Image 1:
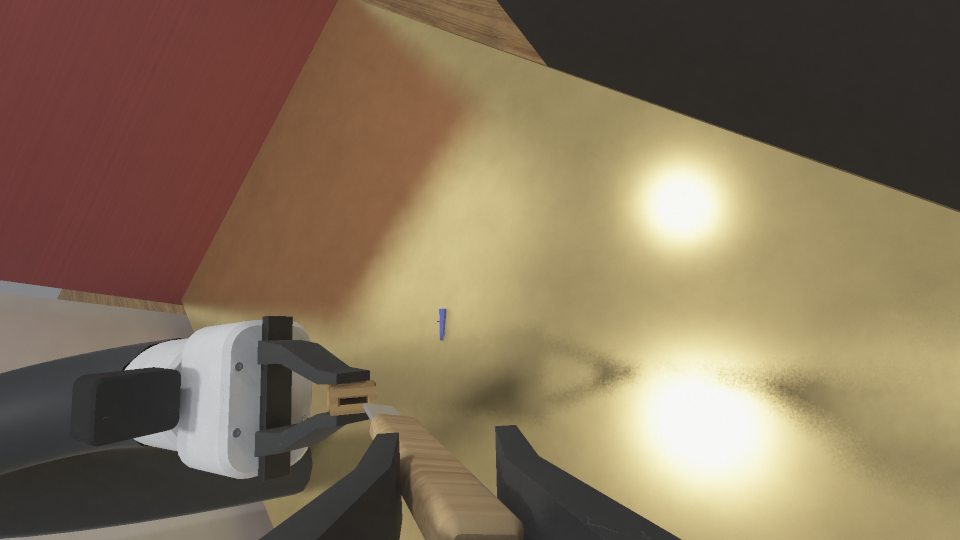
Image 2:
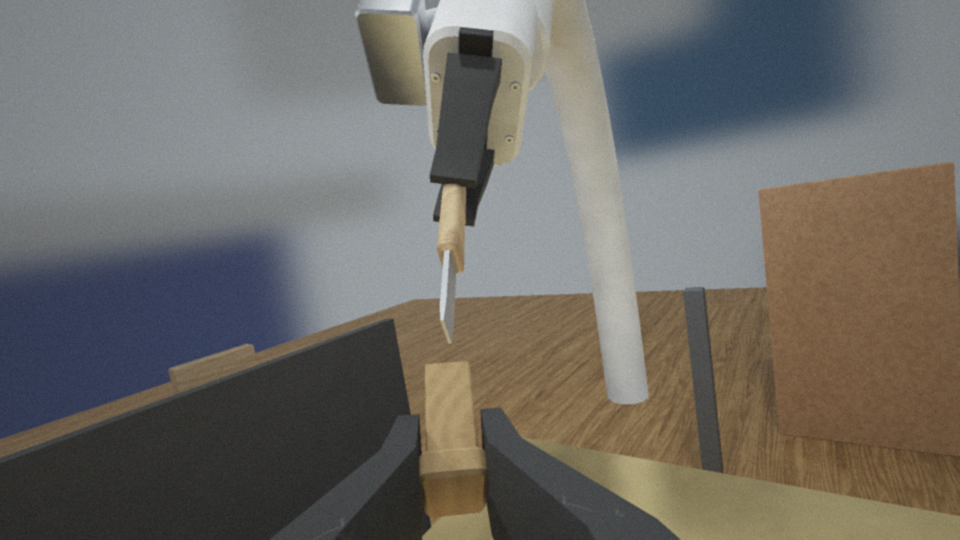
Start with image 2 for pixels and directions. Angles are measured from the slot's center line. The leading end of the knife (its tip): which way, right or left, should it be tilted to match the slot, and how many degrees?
Right, 5°

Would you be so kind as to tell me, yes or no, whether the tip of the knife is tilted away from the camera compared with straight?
No

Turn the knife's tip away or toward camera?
away

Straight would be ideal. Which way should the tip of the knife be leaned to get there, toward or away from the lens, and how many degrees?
Away from the lens, 3°

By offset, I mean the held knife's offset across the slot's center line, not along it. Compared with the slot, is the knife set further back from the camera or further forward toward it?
Further back

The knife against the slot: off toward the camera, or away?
away

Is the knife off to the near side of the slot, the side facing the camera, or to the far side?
far
